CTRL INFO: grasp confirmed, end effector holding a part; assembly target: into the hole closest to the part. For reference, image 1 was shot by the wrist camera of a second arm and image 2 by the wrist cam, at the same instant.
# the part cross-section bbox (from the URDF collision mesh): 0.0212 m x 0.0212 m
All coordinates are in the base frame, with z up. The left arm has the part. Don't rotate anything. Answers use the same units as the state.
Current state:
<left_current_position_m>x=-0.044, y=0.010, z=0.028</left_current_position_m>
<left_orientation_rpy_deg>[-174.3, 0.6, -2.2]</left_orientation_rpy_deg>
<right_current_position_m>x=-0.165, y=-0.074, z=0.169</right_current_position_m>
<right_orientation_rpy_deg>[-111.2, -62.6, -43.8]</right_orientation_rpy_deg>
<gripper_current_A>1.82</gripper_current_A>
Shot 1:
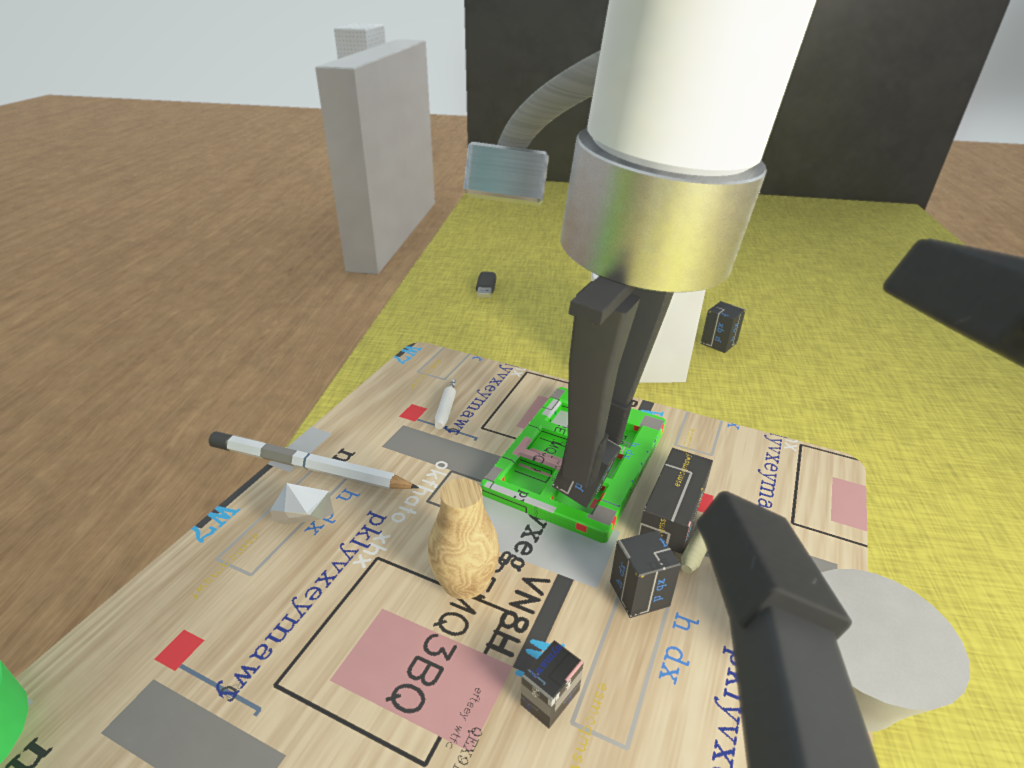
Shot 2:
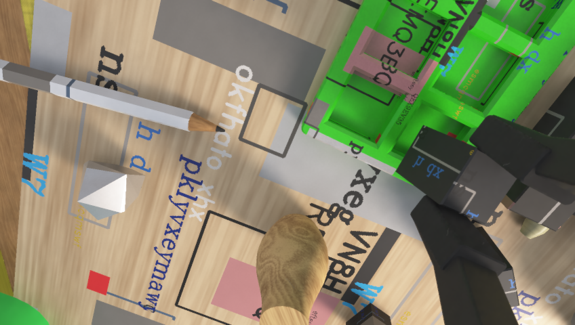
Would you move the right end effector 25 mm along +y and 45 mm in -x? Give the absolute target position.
x=-0.210, y=-0.049, z=0.169
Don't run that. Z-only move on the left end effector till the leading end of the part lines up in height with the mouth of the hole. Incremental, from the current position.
x=0.000, y=0.000, z=-0.007
